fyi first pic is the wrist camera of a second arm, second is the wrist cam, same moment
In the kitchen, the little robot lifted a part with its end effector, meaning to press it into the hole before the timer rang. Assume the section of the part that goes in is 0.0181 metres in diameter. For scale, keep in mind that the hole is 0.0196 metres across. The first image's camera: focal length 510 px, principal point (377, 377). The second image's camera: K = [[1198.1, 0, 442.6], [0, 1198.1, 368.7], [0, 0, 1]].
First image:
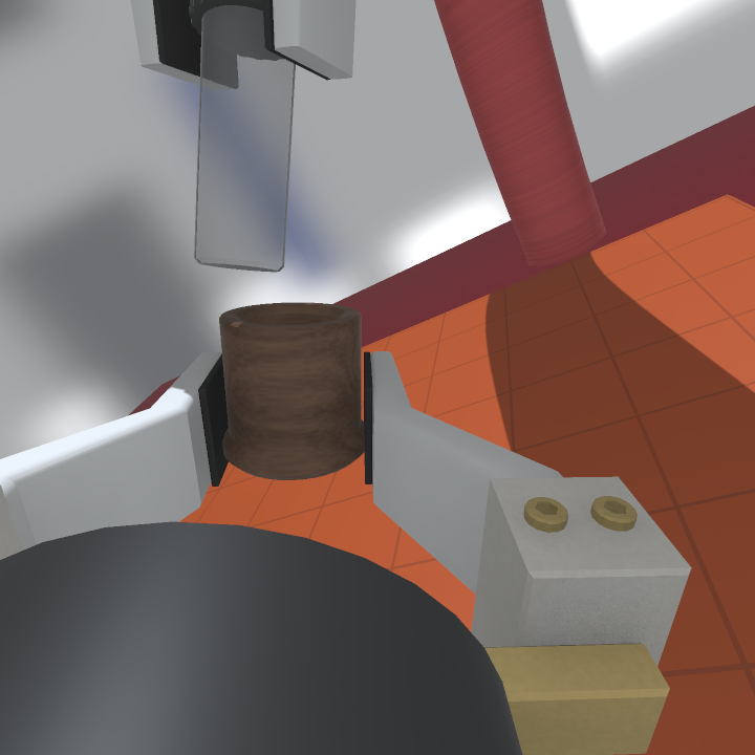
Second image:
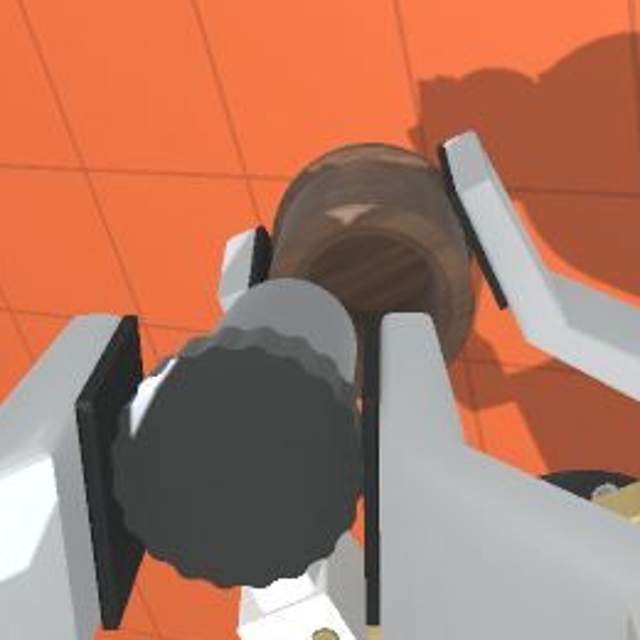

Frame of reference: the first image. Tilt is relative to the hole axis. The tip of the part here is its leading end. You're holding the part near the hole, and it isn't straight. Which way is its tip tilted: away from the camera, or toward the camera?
toward
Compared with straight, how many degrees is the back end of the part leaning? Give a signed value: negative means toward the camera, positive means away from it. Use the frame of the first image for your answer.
+9°
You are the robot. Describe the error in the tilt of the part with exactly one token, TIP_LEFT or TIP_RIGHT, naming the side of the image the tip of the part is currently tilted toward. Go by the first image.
TIP_LEFT
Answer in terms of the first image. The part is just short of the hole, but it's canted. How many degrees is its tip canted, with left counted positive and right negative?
+6°
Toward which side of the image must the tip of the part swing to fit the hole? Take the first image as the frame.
Right
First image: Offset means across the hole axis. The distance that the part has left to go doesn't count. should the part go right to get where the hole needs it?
yes
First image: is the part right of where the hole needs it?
no
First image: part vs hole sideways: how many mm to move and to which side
9.9 mm, right
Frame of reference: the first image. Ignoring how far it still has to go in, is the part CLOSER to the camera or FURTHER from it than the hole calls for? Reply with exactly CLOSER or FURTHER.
FURTHER
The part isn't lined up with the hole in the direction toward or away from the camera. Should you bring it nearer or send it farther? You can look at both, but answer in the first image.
Nearer
